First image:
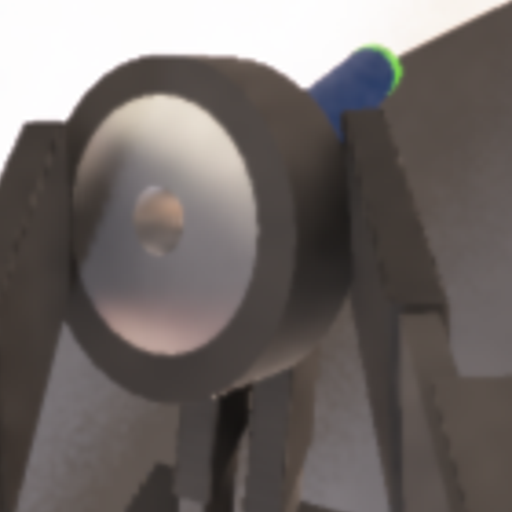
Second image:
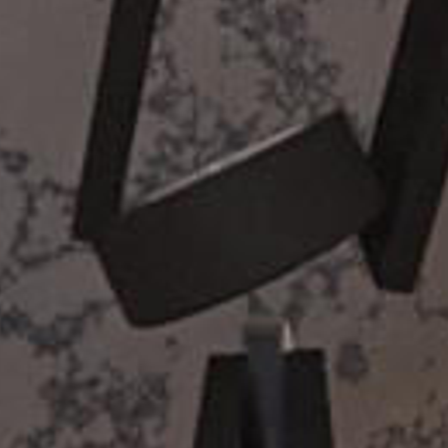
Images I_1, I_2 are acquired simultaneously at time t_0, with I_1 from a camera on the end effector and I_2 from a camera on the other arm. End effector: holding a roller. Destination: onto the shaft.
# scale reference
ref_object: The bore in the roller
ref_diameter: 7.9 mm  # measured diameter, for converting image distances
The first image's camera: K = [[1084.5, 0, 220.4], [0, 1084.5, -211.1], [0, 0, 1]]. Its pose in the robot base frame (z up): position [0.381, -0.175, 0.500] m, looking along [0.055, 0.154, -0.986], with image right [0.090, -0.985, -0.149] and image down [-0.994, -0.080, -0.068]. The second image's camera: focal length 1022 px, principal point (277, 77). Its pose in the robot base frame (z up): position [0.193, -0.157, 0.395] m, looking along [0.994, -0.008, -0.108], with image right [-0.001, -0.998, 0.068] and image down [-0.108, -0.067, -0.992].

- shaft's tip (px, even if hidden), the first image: (247, 193)
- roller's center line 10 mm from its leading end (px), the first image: (183, 216)
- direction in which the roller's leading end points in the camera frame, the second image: [0.42, 0.91, -0.02]

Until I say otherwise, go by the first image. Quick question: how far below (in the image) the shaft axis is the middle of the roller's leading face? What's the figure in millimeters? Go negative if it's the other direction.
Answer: 0.1
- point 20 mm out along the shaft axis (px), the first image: (206, 234)
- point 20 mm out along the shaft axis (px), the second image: (255, 181)
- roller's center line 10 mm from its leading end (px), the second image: (229, 198)
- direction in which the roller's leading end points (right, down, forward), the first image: [0.60, 0.21, 0.78]
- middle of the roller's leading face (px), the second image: (259, 263)
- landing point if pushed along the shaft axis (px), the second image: (263, 320)
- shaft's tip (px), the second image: (264, 320)
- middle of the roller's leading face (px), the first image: (230, 209)
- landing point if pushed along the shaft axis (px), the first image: (245, 194)

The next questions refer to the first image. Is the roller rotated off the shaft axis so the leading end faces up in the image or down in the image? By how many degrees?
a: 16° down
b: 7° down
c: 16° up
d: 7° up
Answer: b

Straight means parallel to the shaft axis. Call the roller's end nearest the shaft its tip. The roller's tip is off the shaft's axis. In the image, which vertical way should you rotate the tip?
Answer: Up

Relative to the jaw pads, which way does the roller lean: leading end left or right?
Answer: right

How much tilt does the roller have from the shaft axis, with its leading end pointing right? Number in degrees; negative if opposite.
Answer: 21
